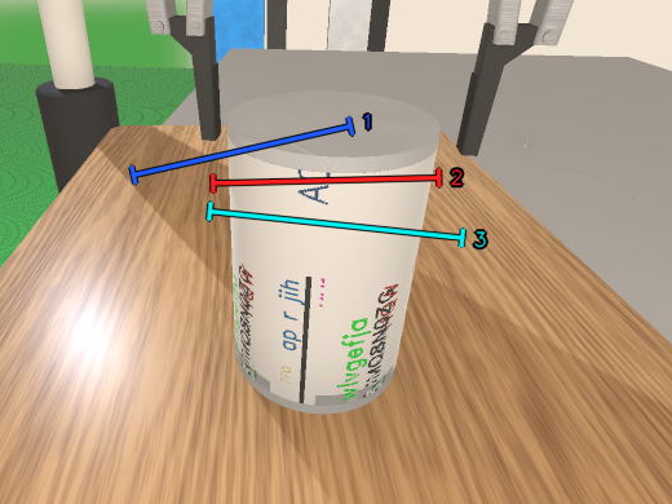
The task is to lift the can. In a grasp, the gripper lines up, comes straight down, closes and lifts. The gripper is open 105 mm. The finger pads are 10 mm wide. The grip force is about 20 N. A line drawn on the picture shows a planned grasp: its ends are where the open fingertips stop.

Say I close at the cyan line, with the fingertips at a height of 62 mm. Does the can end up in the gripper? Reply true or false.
true
